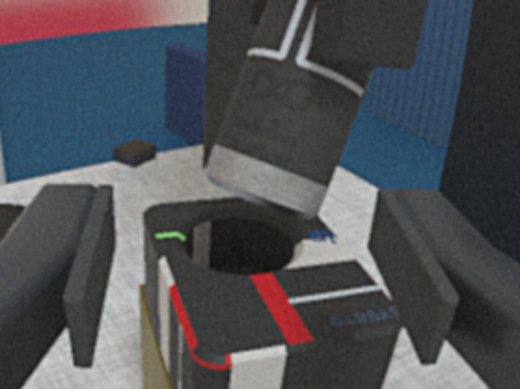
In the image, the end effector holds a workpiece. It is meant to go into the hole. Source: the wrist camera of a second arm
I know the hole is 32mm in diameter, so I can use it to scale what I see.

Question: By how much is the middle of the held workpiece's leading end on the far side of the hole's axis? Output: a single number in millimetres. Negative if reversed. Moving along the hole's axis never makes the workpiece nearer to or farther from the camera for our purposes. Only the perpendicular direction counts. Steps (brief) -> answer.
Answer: Bottom at x=259, y=200, hole at x=240, y=239
Gap along the axis ≈ 17.2 mm
Pushed straight in, it lands at x=253, y=257
Its miss has a component of 16.6 px toward the camera
Scale that way ≈ 1.9 px/mm
Offset = 16.6 / 1.9 = 8.7 mm
Final answer: -8.7

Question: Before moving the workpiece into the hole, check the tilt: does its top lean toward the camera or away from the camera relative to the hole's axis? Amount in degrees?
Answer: away, 22°

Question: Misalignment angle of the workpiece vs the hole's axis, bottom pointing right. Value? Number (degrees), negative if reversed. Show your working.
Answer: Bottom at x=259, y=200
30 mm back along its center line: x=300, y=89
If it were straight, that would be at x=268, y=85
The difference has a component of 34.6 px right
At about 4.13 px/mm, that's 34.6 / 4.13 = 8.4 mm
Its top leans asin(8.4 / 30) = 16° that way, so its bottom points left
Final answer: -16
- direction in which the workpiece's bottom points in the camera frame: [-0.34, 0.92, 0.20]
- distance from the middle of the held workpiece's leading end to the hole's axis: 9.7 mm
